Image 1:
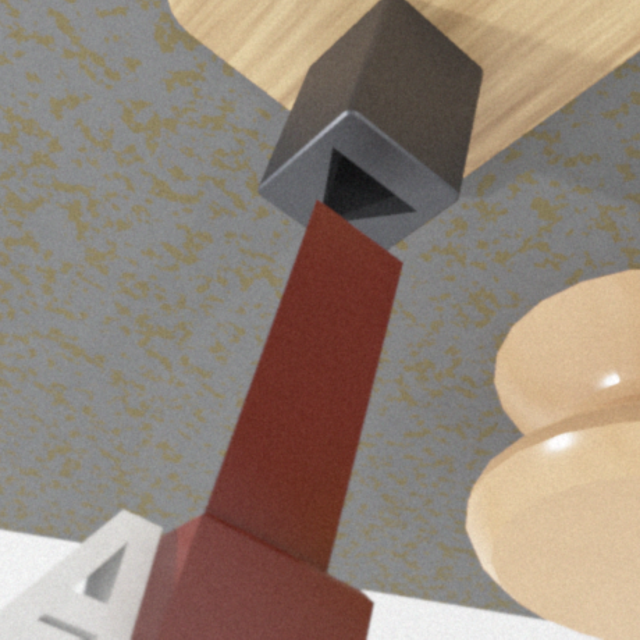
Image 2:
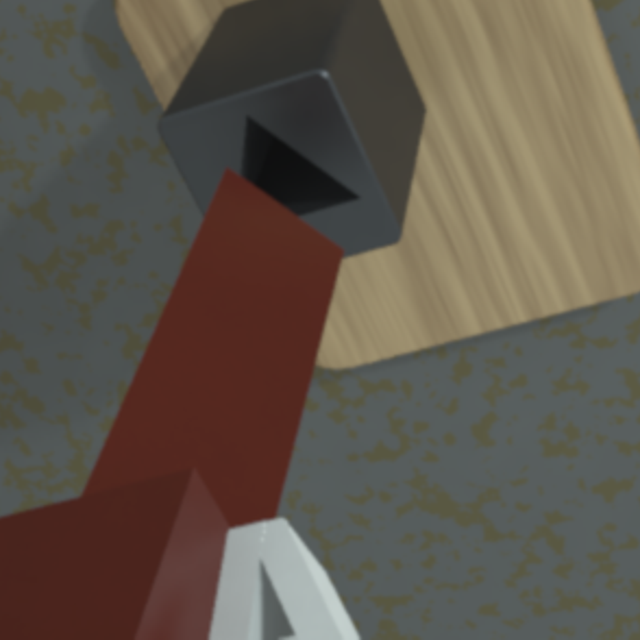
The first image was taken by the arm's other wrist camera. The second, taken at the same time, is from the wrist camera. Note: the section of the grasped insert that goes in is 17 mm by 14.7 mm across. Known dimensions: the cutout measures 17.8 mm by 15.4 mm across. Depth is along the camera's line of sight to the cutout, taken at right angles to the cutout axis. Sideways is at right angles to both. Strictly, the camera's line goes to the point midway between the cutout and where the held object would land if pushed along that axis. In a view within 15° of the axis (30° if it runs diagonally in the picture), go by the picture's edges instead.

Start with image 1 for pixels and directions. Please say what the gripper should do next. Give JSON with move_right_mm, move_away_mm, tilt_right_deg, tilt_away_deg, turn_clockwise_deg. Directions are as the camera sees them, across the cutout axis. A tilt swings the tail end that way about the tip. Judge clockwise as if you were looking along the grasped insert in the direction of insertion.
{"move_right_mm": -0.1, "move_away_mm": 0.1, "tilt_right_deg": 0, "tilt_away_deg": 0, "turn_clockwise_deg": 0}
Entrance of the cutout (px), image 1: x=356, y=195
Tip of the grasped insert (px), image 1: x=341, y=246
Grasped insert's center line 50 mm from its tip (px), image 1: x=246, y=547
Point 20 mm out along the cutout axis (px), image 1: x=328, y=286
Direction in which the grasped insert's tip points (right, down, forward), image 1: [0.12, -0.71, 0.69]
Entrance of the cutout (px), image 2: x=280, y=183
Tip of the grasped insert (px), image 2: x=262, y=235
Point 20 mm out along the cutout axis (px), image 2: x=247, y=274
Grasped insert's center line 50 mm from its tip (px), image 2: x=145, y=558
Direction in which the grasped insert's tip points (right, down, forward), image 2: [0.06, -0.47, 0.88]
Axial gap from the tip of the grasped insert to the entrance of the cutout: 12 mm
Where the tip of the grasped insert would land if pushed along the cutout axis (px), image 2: x=280, y=184
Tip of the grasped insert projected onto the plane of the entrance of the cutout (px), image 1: x=357, y=195
